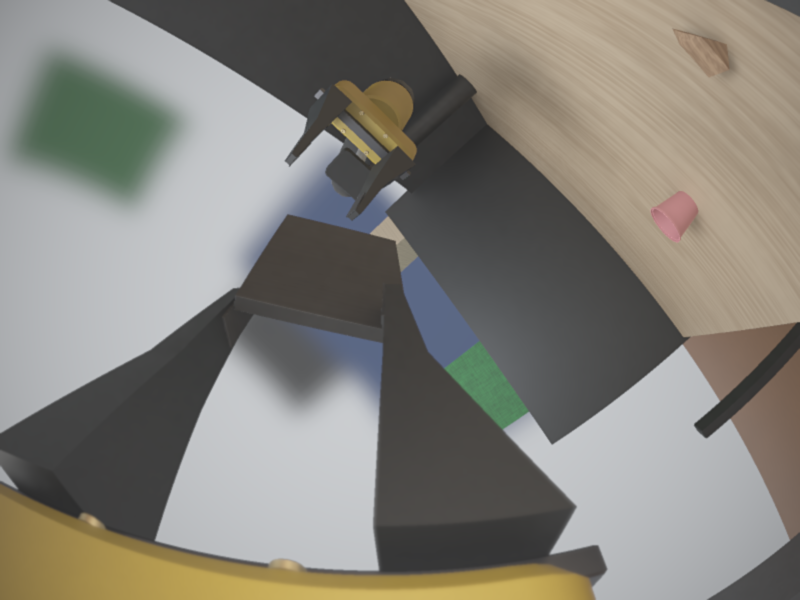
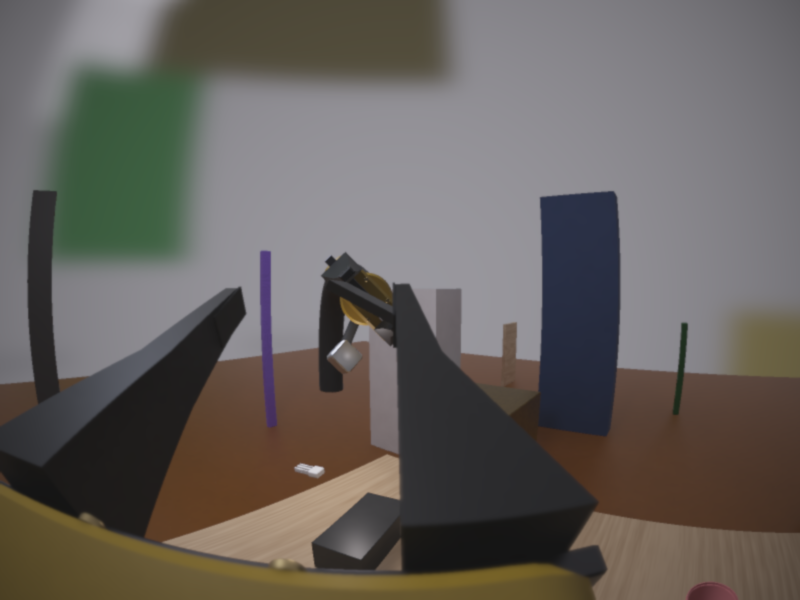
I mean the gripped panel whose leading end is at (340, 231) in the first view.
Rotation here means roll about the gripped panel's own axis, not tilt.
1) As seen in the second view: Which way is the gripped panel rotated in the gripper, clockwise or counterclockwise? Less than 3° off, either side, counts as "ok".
Counterclockwise
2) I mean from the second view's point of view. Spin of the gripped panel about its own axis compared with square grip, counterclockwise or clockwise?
Counterclockwise
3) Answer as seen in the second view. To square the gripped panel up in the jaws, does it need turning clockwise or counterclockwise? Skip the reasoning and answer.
Clockwise
